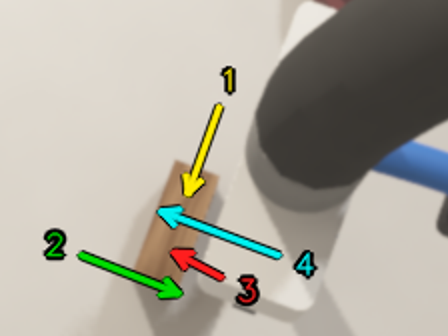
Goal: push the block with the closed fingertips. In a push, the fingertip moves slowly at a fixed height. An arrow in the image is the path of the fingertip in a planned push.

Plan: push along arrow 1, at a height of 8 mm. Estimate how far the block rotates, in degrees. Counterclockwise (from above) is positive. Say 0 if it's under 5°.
0

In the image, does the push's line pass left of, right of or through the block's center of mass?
Through it

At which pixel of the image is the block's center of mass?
[175, 228]

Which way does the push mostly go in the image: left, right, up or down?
down

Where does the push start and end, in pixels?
From [219, 106] to [188, 193]
